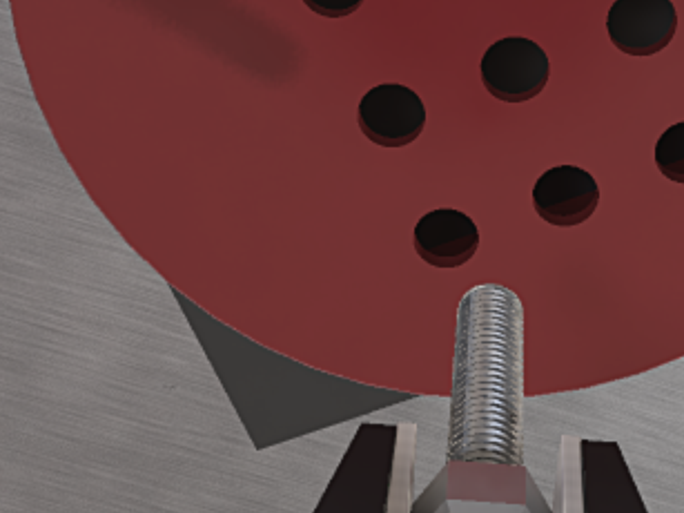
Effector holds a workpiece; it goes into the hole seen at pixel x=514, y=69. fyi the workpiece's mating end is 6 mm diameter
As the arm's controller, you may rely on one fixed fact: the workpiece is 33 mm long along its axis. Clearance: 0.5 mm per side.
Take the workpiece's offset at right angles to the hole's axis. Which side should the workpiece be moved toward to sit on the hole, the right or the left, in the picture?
right

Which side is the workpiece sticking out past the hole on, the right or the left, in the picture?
left

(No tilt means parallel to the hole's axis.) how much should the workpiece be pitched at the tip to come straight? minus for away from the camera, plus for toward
-3°

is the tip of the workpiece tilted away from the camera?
no

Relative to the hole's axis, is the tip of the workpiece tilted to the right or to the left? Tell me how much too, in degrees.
Right, 2 degrees

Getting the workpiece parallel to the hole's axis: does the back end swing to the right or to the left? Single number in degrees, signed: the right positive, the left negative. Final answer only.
+2

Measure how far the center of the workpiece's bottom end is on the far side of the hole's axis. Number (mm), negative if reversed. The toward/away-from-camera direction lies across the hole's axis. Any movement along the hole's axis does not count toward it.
+14.2

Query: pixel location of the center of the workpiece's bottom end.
(490, 310)

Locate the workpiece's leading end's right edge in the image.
(522, 309)

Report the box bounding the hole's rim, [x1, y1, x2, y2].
[480, 36, 549, 102]

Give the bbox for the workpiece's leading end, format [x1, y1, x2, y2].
[458, 282, 522, 337]

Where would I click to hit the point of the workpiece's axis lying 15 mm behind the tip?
(486, 409)

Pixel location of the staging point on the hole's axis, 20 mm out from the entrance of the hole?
(519, 143)

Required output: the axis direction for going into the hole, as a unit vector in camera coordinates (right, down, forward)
[0.01, -0.39, 0.92]

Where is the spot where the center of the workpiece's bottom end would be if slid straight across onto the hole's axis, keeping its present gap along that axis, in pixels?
(521, 162)
